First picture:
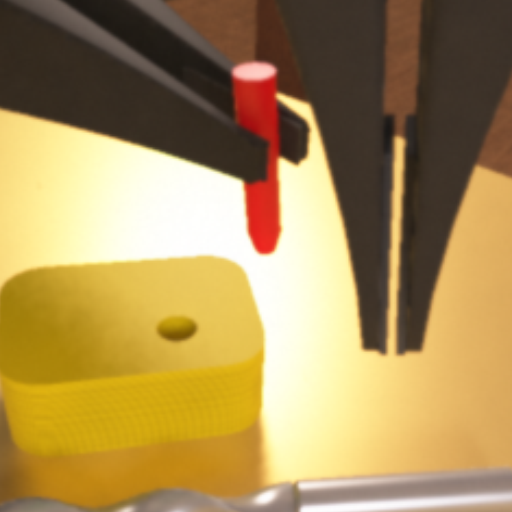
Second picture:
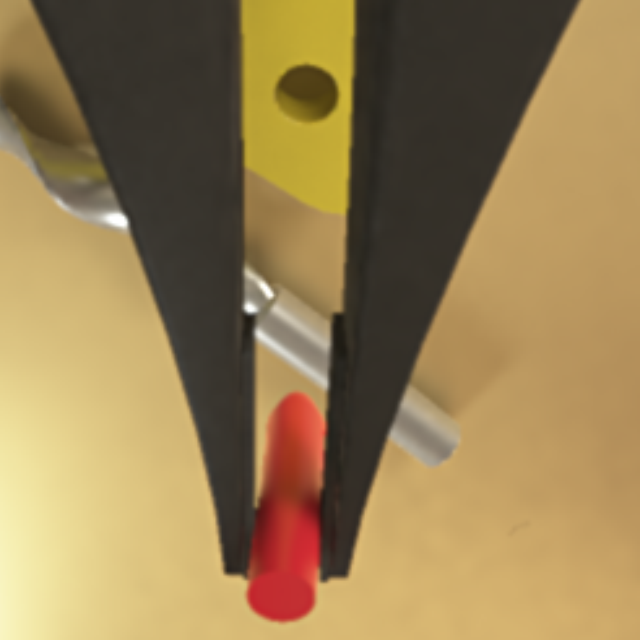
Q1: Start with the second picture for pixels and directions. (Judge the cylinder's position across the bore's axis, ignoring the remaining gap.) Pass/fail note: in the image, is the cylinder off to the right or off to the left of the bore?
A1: Off to the left
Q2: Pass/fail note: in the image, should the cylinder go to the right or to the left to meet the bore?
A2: To the right
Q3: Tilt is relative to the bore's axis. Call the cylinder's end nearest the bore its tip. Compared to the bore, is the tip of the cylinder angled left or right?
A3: Right.
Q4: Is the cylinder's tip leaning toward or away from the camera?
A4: It's leaning away from the camera.
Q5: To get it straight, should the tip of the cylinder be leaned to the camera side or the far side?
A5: Lean it 5° to the camera side.
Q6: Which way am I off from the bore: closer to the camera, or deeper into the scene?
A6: Deeper into the scene.
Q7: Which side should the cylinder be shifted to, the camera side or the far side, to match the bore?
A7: The camera side, 29.9 mm.
